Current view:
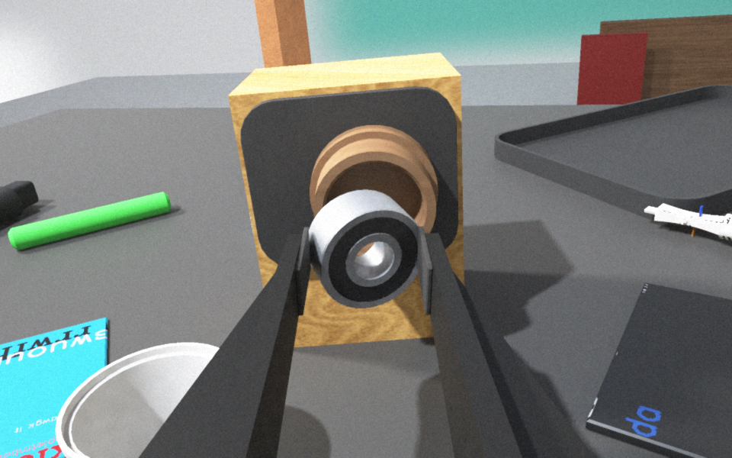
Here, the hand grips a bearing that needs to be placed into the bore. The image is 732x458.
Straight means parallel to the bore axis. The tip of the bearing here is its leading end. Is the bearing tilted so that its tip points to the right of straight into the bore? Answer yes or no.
no
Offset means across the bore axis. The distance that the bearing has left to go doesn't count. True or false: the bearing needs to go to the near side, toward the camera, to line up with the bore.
True
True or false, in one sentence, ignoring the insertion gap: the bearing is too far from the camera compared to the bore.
True, it is too far from the camera.
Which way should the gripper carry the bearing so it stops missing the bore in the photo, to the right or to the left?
It should carry it to the right.
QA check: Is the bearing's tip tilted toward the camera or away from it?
The tip is tilted 4° toward the camera.
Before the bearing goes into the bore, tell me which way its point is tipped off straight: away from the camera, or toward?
Toward
